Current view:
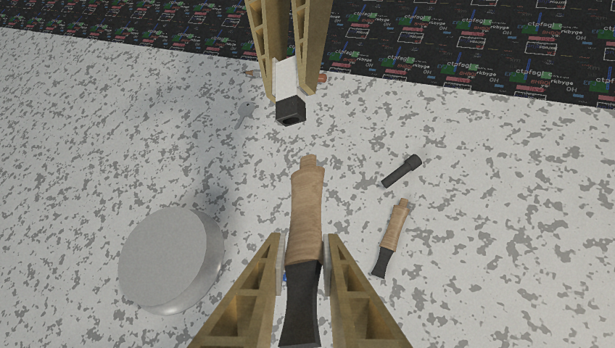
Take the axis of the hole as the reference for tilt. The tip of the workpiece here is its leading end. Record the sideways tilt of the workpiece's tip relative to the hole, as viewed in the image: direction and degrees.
Right, 4.0°
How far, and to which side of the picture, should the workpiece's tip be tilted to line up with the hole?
4.0° to the left
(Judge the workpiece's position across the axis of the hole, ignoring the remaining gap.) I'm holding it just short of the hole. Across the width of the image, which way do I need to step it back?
To the left.
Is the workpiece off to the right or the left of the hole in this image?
The right
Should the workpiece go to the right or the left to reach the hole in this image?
The left
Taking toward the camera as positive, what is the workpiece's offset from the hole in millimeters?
5.8 mm
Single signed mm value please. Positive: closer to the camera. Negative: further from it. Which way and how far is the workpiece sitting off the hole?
5.8
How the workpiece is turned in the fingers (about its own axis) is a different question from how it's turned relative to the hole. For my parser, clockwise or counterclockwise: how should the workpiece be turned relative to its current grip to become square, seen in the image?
clockwise
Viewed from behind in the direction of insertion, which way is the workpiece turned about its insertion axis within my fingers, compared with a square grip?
Anticlockwise
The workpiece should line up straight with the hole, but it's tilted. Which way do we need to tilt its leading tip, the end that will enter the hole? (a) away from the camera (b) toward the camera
b
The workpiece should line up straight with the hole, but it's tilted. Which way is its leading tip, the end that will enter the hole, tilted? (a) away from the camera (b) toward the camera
a
